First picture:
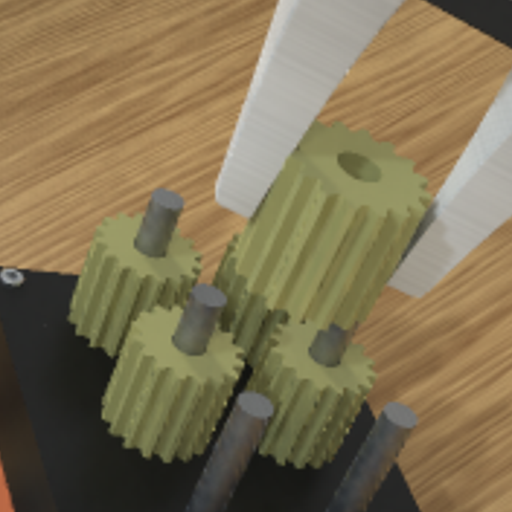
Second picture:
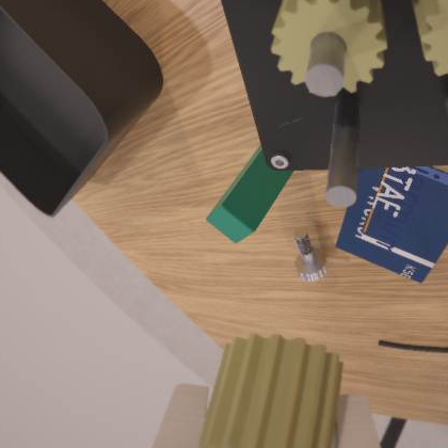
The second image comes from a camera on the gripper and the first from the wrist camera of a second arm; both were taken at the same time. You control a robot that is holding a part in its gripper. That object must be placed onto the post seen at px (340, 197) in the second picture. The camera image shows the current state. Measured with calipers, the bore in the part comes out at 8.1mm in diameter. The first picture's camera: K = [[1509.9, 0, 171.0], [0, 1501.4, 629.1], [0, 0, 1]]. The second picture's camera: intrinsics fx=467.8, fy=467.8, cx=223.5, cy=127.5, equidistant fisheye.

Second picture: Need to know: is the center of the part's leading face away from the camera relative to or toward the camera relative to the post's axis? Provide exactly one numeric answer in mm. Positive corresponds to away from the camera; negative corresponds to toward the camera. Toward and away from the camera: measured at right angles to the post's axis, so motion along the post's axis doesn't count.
+12.3
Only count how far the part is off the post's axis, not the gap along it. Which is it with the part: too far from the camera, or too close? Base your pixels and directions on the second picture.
Too far from the camera, 12.3 mm.
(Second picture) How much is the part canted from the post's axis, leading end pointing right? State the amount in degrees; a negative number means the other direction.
-0.7
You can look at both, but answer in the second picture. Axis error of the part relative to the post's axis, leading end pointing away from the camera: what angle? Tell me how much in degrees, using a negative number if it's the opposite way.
-0.6
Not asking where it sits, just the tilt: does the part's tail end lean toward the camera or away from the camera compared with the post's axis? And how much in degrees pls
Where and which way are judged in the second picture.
0.6° away
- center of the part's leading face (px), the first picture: [303, 280]
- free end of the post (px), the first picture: [255, 404]
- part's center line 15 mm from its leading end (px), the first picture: [338, 209]
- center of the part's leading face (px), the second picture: [283, 358]
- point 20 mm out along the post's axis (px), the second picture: [333, 265]
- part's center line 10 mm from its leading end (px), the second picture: [274, 401]
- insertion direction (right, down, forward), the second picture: [0.24, -0.63, 0.74]
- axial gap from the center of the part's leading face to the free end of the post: 38.2 mm
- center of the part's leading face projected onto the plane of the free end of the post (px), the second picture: [308, 225]
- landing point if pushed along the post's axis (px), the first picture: [227, 439]
